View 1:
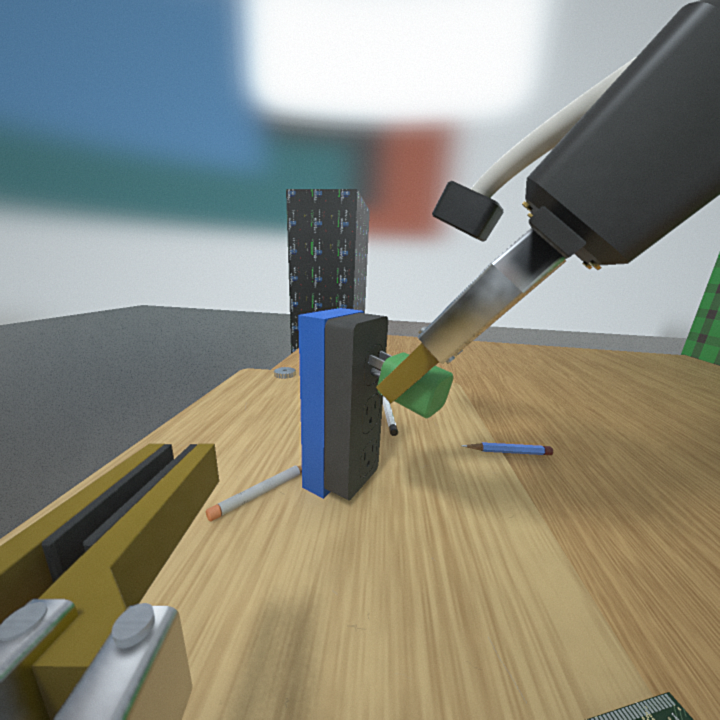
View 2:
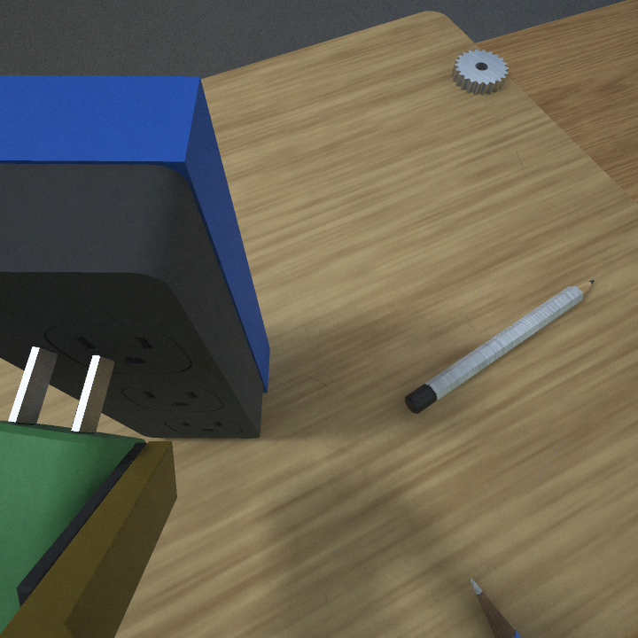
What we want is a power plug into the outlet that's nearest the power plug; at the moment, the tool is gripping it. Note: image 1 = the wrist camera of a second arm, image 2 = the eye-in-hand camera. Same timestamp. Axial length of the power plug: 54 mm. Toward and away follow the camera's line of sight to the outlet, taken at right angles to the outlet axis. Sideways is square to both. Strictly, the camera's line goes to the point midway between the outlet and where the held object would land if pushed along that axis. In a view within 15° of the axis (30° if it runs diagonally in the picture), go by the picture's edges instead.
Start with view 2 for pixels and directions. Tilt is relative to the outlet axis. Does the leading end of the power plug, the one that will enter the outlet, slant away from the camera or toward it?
toward
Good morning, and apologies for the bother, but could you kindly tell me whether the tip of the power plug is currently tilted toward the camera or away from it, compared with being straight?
Toward
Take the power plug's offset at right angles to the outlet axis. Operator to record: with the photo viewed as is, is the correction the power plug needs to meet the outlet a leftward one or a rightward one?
Rightward
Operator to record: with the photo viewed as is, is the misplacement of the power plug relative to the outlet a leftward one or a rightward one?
Leftward
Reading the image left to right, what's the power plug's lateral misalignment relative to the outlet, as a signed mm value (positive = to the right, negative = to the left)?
-6.7 mm
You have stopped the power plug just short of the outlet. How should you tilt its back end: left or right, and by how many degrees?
Right, 3°
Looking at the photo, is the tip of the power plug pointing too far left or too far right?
It's pointing too far right.
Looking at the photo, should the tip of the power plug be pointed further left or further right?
It should be pointed further left.
